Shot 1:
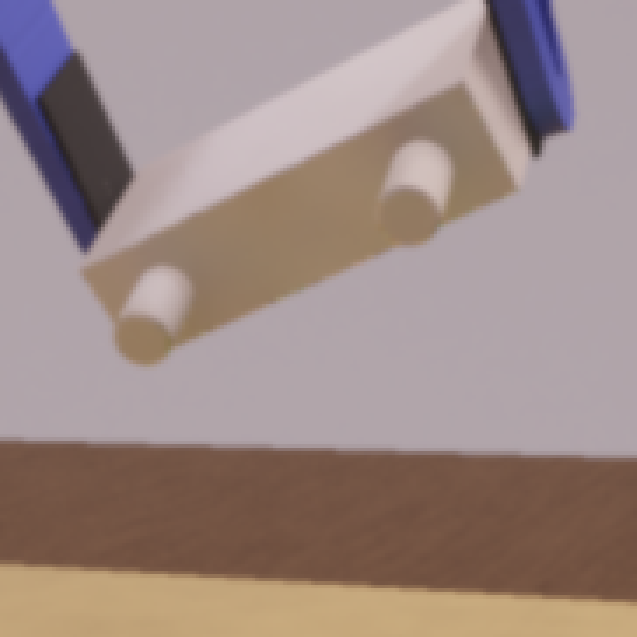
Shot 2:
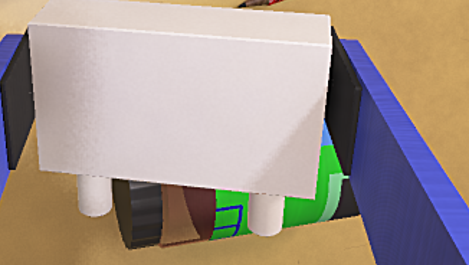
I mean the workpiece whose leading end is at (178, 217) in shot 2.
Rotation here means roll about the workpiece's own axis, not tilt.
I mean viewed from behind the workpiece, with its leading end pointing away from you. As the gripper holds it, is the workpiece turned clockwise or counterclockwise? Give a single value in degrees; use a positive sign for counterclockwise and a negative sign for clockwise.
-8.6
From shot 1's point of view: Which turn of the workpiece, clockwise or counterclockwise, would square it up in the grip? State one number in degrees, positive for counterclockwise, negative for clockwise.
-8.6
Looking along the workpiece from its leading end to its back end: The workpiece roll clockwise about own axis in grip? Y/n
No
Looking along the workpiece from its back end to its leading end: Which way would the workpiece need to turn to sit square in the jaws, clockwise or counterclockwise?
Counterclockwise
